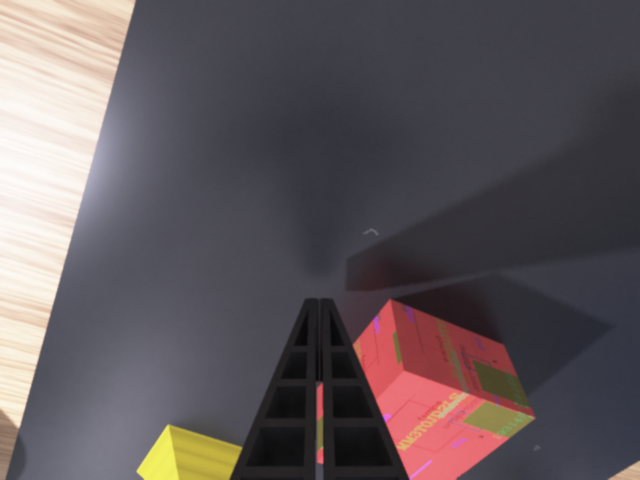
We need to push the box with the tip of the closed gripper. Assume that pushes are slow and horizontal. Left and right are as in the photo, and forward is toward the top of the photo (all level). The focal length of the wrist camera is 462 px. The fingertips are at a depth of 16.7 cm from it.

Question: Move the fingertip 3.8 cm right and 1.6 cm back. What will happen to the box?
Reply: It slides, and turns clockwise by about 25° (seen from above).
